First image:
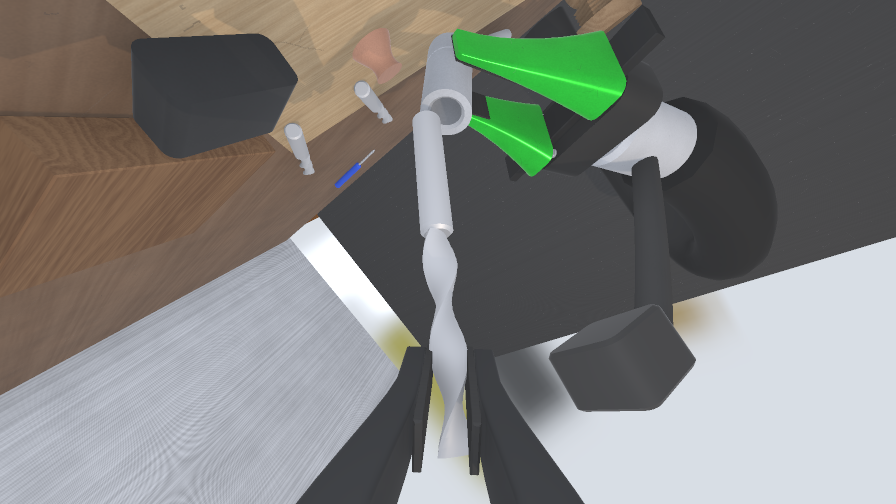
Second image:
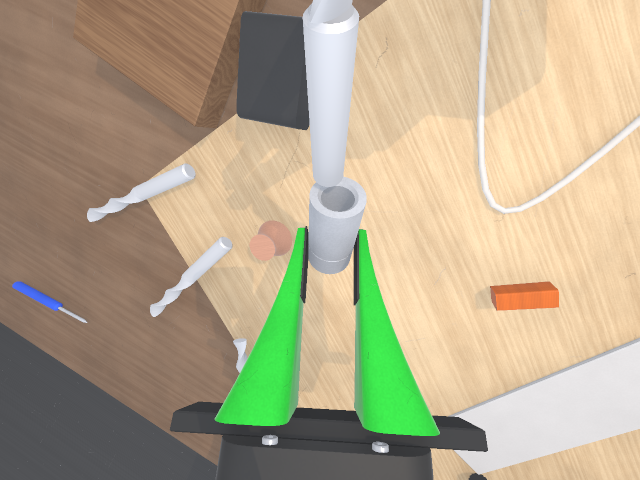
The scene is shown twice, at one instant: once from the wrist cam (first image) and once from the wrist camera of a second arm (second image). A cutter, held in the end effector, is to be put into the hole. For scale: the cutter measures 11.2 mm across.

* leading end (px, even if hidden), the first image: (426, 119)
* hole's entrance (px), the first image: (446, 113)
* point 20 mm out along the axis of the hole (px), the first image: (443, 147)
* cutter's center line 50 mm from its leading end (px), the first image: (436, 229)
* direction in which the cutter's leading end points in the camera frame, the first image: [-0.10, -0.91, 0.40]
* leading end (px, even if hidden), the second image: (328, 176)
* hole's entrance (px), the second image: (338, 195)
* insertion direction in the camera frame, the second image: [-0.05, 0.56, 0.83]
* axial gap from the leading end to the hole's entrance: 3 mm
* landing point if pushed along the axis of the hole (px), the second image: (327, 182)
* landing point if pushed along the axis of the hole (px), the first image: (426, 115)

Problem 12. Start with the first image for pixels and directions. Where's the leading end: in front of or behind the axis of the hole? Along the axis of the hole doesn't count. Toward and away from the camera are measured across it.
behind

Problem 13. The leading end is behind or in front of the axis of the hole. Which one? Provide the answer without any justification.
behind

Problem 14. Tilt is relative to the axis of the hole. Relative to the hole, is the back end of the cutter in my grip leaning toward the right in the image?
Yes

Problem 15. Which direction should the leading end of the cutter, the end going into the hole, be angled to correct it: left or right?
right

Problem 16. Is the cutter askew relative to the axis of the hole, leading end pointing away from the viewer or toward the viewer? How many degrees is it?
toward, 6 deg

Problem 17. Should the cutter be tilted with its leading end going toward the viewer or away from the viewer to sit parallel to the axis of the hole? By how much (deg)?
away, 6 deg

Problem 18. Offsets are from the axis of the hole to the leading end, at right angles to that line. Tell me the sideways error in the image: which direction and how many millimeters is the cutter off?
Left, 8 mm

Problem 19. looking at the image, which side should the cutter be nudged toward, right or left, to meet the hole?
right
